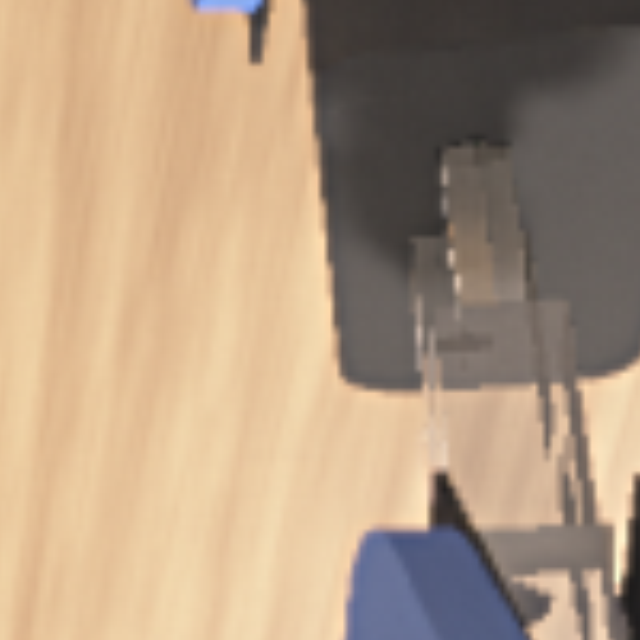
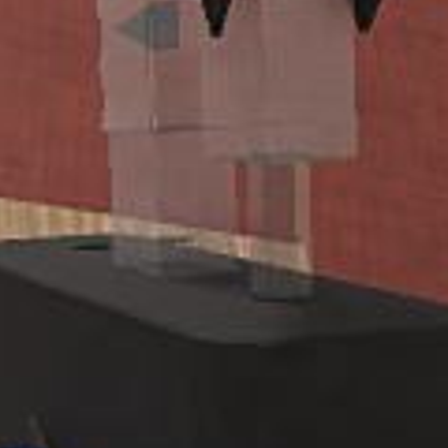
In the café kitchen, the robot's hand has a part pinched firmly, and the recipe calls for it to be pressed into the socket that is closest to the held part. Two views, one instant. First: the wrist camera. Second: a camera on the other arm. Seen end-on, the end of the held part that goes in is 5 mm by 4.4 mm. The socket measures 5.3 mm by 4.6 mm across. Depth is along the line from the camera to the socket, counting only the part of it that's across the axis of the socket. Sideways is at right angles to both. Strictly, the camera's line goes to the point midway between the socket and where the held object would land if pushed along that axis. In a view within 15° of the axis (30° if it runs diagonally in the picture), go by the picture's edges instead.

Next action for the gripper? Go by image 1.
It's lined up and straight, so slide it straight in.
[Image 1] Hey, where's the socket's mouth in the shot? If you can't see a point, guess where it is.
(473, 152)
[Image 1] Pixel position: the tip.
(474, 155)
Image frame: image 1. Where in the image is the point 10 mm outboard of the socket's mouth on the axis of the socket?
(491, 294)
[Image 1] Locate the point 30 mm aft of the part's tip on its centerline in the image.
(532, 607)
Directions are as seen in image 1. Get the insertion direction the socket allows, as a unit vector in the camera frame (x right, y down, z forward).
[0.00, -0.89, 0.45]
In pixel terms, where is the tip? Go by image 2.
(281, 295)
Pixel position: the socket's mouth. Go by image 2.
(282, 297)
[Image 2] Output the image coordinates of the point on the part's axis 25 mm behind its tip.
(273, 11)
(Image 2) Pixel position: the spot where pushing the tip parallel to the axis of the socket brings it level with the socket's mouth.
(281, 297)
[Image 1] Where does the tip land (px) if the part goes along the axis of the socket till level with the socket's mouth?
(473, 152)
